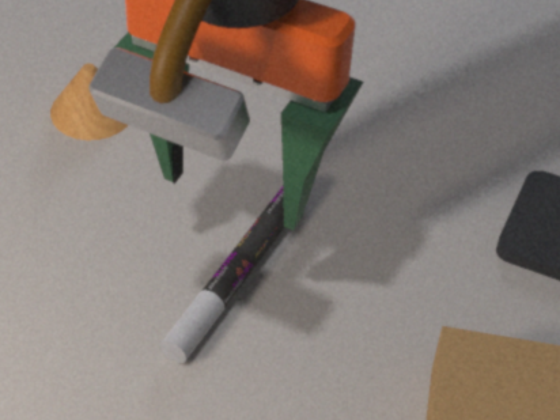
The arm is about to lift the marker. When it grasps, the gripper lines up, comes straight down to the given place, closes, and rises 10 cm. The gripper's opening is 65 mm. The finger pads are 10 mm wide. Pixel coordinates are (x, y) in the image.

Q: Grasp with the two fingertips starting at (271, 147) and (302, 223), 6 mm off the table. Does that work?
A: No.
